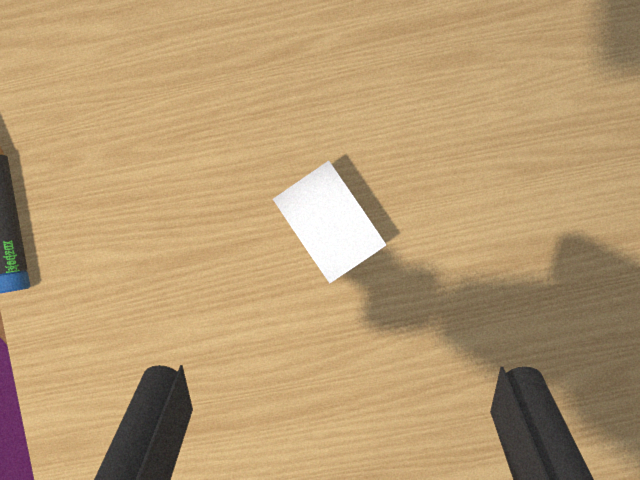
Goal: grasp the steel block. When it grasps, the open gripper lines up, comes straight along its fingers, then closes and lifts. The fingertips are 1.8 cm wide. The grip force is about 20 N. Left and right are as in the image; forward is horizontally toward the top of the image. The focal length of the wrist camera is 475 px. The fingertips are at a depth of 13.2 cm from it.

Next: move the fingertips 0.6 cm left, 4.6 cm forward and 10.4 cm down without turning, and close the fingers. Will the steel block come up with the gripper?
Yes

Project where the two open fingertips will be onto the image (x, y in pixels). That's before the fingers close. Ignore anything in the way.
(242, 228) and (414, 227)

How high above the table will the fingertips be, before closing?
1.0 cm

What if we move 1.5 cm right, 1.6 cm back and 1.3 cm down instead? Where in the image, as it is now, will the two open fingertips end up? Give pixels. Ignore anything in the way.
(250, 425) and (531, 427)
